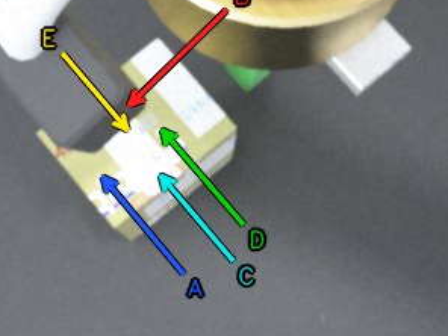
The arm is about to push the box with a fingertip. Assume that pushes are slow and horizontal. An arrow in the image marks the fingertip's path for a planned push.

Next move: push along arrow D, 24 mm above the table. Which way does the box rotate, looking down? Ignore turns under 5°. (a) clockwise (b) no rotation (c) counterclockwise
c
